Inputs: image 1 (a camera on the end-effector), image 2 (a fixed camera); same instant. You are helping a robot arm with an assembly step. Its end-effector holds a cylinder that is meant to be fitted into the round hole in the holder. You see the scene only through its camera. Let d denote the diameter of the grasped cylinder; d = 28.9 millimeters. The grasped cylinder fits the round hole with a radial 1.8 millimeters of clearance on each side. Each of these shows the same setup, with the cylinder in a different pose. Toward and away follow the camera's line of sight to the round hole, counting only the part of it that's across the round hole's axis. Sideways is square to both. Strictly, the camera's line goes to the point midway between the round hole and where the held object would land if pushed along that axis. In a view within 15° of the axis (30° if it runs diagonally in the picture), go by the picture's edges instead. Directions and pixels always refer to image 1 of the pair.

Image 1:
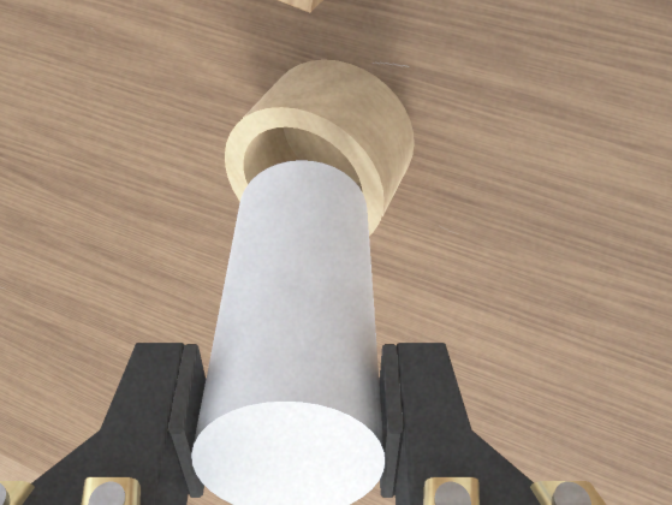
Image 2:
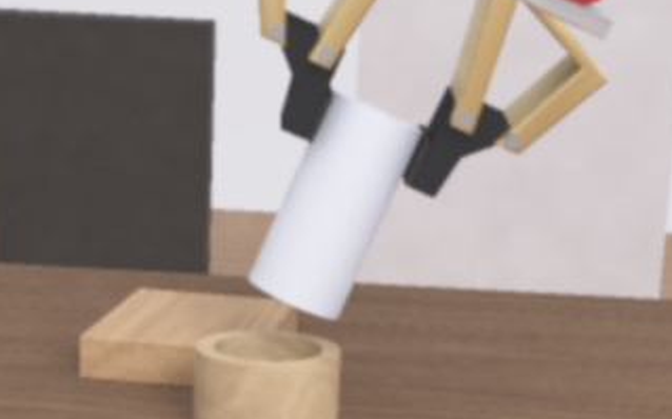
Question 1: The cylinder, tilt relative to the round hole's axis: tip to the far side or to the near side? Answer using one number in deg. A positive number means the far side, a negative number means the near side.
13
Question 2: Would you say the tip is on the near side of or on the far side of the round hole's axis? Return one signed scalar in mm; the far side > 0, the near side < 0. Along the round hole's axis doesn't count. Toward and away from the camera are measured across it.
-6.7
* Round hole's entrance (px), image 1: [301, 183]
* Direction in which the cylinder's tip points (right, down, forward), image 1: [0.00, -0.53, 0.84]

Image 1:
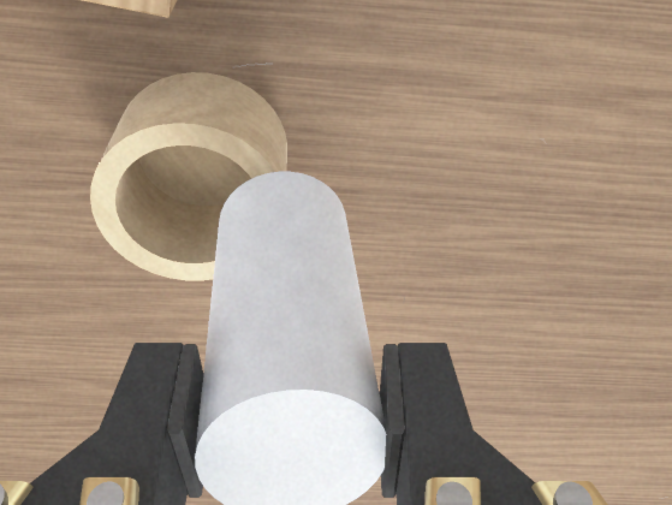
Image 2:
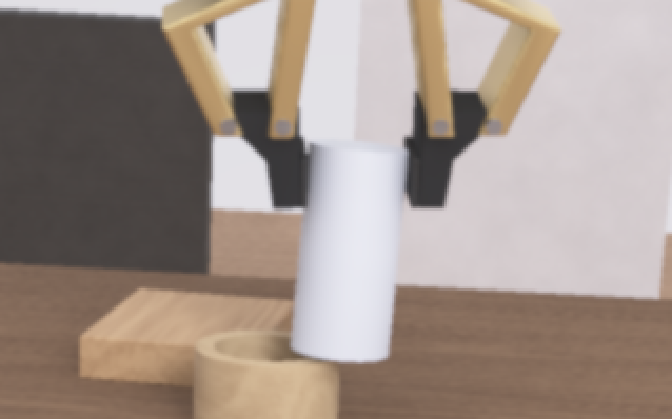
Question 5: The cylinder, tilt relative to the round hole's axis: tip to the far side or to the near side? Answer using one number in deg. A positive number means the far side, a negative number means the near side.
3
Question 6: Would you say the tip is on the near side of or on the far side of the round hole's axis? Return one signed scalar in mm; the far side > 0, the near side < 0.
1.1
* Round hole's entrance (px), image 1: [189, 207]
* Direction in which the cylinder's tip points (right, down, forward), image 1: [-0.09, -0.47, 0.88]

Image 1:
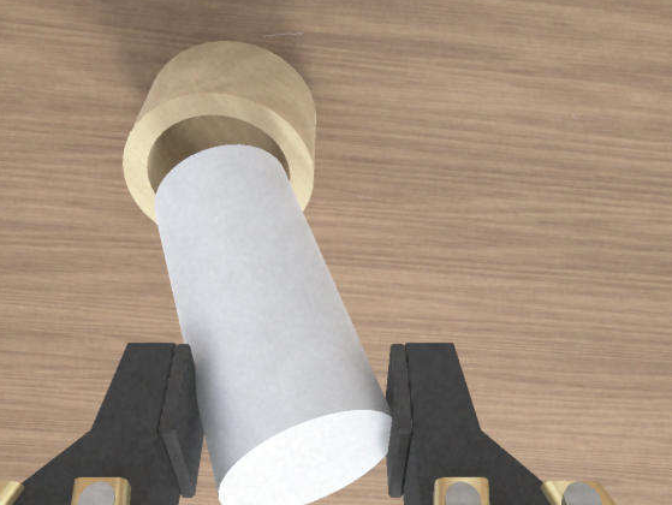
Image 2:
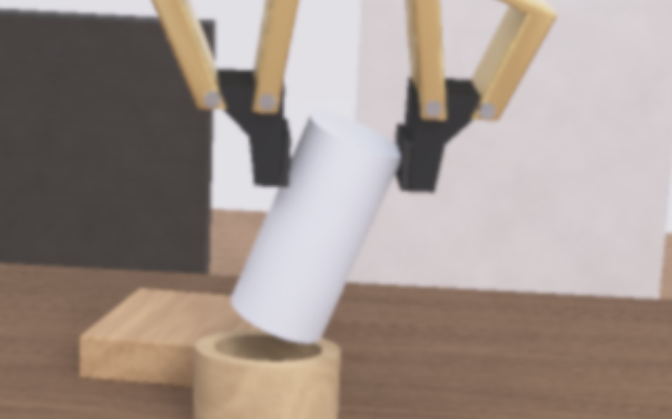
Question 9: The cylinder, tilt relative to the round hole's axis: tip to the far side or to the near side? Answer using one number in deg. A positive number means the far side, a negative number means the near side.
-2
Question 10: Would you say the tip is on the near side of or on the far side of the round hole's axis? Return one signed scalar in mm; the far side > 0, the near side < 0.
-1.6
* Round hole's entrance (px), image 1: [219, 175]
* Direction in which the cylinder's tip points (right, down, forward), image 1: [-0.34, -0.63, 0.70]

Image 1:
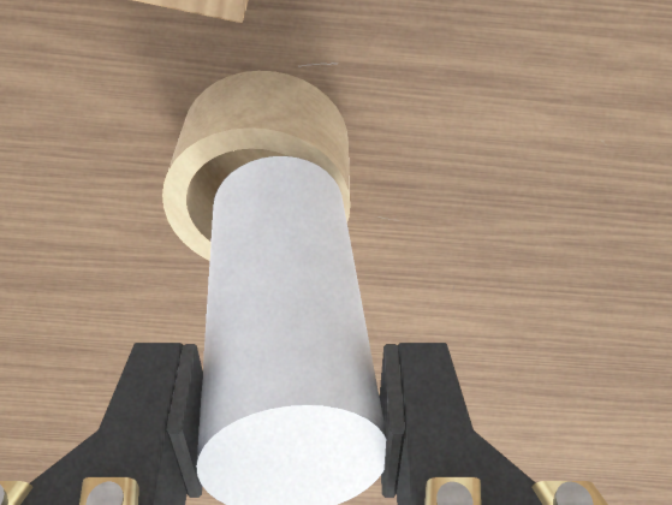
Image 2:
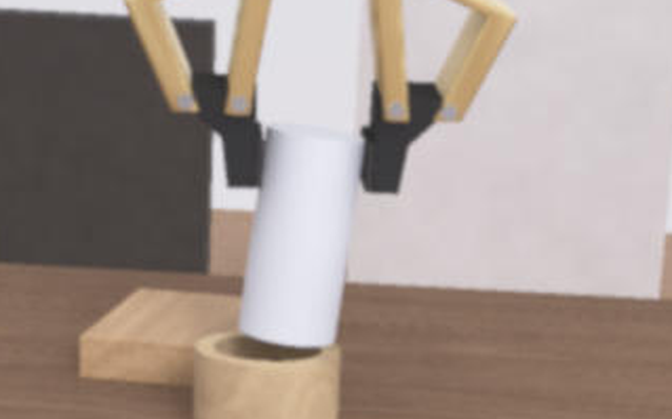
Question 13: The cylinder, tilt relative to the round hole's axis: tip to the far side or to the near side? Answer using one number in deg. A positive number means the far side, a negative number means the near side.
1
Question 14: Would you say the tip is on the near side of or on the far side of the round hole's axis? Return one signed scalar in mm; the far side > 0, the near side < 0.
-3.3
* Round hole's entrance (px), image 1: [256, 206]
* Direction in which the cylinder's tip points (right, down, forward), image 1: [-0.11, -0.56, 0.82]
